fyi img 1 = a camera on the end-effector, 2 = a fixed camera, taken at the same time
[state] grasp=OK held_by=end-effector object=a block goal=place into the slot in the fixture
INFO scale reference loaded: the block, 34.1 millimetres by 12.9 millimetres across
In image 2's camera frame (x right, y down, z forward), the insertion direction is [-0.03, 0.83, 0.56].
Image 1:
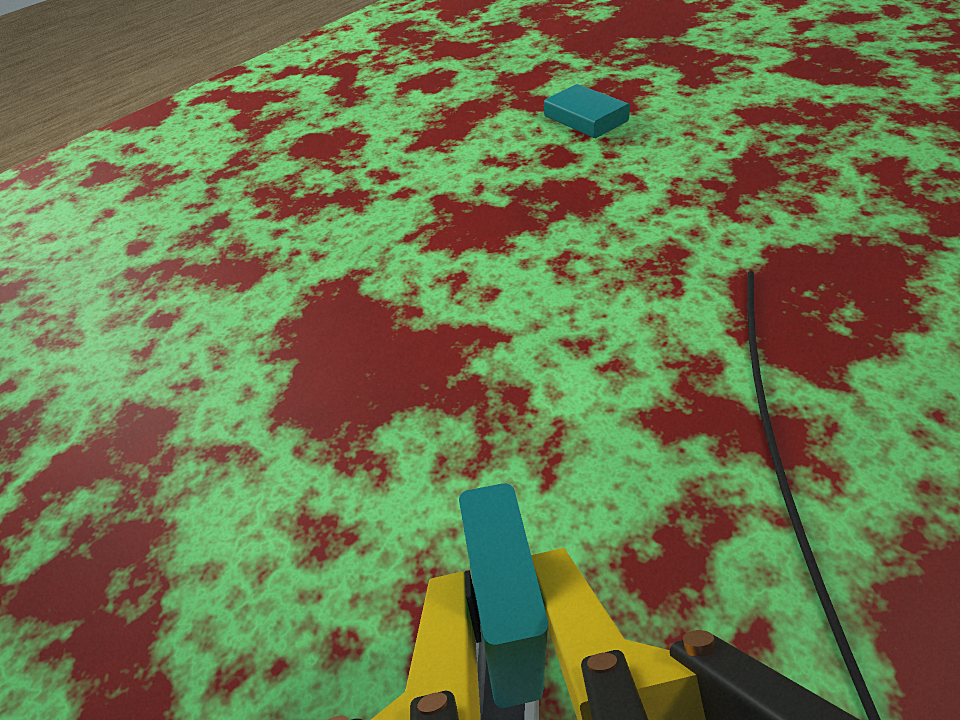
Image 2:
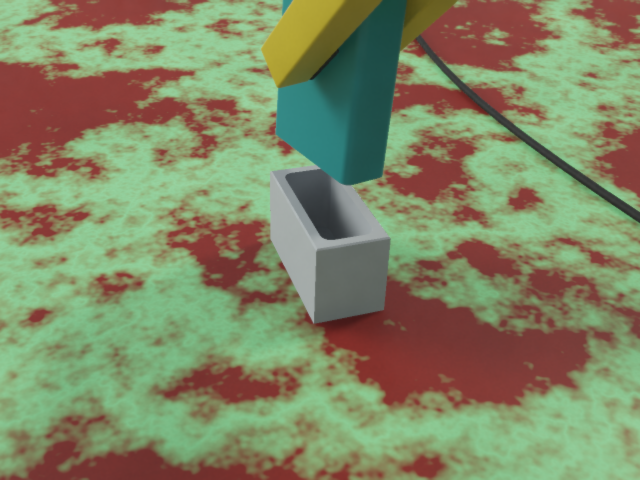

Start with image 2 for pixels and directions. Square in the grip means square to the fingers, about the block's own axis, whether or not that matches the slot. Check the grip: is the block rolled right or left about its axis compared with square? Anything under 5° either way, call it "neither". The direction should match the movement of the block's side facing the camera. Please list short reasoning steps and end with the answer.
Across its lower end, its midline runs from [306, 157] to [347, 148]
Square in the fingers, that would run from [306, 157] to [347, 148]
So it's rolled about 0°
Answer: neither
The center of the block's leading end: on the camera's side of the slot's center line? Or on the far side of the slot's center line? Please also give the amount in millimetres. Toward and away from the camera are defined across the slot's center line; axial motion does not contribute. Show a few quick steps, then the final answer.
Image 2: lower end at [327, 153], slot at [326, 201]
Image 1: lower end at [506, 635], slot at [501, 671]
Let g be the gap along the axis, d the offset away from image 2's camera, and s the offset to the right in image 2
s ≈ -0.4 mm
In image 2 it looks 12.7 mm out along the axis: 0.86 g + 0.52 d = 12.7
In image 1 it looks 4.1 mm across the axis (right is positive): 0.67 d + 0.75 s = 4.1
Solving: g = 10.8 mm, d = 6.6 mm
Answer: far side, 6.6 mm
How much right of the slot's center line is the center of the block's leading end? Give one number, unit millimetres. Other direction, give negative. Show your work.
Lower end at [327, 153], slot at [326, 201]
Gap along the axis ≈ 10.9 mm
Pushed straight in, it lands at [325, 189]
Its miss has a component of 1.4 px left
Scale that way ≈ 3.76 px/mm
Offset = 1.4 / 3.76 = 0.4 mm
Answer: -0.4
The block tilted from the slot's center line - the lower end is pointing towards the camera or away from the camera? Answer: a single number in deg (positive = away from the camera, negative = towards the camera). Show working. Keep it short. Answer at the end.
If it were straight, the block would be seen about 62° from end-on
It's seen about 64° from end-on
Its rear end leans 64 - 62 = 2° away from the camera, so its lower end points towards the camera
Answer: -2
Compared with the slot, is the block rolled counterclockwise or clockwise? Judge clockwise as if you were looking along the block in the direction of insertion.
counterclockwise
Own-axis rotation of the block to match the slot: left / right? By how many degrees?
left, 15°
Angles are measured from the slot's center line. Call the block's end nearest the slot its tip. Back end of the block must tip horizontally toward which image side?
Left
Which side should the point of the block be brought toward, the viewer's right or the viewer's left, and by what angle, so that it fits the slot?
The viewer's right, 3°
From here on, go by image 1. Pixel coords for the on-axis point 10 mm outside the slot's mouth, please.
[498, 660]
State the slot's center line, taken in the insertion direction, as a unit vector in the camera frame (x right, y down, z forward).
[0.11, 0.67, 0.73]
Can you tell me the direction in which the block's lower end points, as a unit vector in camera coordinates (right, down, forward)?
[0.06, 0.67, 0.74]
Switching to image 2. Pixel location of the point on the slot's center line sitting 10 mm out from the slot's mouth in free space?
[327, 168]
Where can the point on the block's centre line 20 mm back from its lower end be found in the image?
[333, 80]
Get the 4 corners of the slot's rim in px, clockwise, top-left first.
[282, 173], [329, 167], [375, 233], [323, 241]
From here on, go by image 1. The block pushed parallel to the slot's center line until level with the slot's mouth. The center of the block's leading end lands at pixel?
[509, 647]
